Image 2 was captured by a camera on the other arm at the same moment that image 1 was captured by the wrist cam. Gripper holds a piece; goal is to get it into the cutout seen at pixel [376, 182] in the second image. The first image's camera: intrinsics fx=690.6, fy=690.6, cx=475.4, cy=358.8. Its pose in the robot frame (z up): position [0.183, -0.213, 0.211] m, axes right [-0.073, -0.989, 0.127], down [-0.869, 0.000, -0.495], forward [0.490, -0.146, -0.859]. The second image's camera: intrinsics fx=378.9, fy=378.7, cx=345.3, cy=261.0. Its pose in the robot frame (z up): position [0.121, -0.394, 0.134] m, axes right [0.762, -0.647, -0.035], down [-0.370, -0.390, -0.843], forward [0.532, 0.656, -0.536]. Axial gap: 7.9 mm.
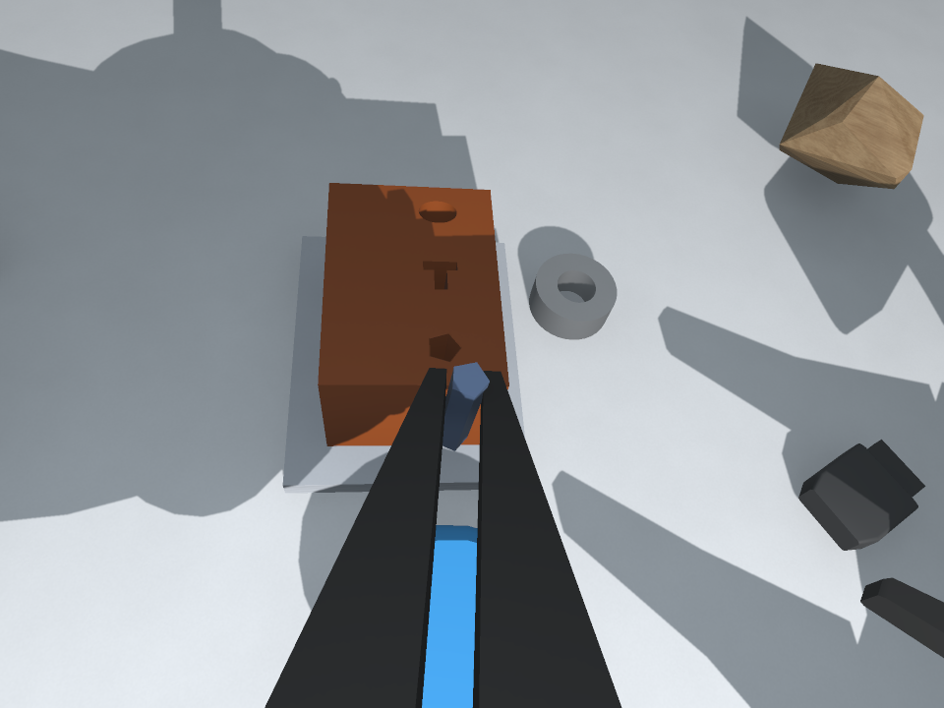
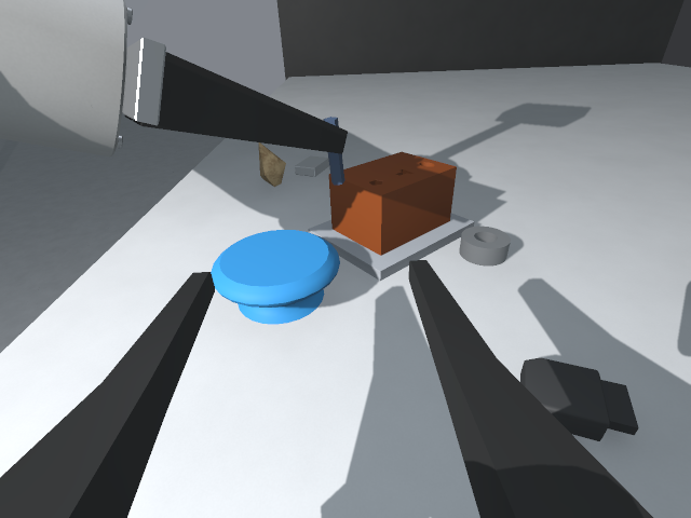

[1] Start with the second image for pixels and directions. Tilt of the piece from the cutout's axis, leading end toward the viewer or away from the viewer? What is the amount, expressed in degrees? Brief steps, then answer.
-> If it were straight, the piece would be seen about 69° from end-on
It's seen about 66° from end-on
Its upper end leans 69 - 66 = 3° toward the viewer, so its leading end points away from the viewer
Answer: Away, 3 deg
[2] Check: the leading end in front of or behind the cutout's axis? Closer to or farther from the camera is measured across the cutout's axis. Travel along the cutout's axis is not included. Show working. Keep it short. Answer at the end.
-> The second image: leading end at [338, 182], cutout at [376, 182]
The first image: leading end at [451, 435], cutout at [444, 346]
Let g be the gap along the axis, d the offset away from the second image's camera, and s the offset to the right in the second image
s ≈ -22.7 mm
In the second image it looks 0.1 mm out along the axis: 0.94 g + 0.35 d + 0.02 s = 0.1
In the first image it looks 5.3 mm across the axis (right is positive): -0.86 d + 0.5 s = 5.3
Solving: g = 7.8 mm, d = -19.4 mm
Answer: In front
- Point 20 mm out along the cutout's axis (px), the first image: [451, 306]
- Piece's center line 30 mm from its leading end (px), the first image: [466, 389]
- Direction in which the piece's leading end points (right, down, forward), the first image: [-0.14, 0.41, 0.90]
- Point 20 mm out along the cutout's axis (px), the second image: [376, 150]
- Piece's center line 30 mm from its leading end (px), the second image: [331, 129]
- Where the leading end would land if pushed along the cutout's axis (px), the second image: [338, 195]
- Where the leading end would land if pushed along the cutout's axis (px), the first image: [448, 448]
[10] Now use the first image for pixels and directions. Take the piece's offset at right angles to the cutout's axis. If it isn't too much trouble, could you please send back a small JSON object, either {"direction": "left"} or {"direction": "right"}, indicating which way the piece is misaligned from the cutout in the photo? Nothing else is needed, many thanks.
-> {"direction": "right"}
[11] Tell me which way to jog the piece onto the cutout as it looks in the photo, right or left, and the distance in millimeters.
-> Left, 6.3 millimeters
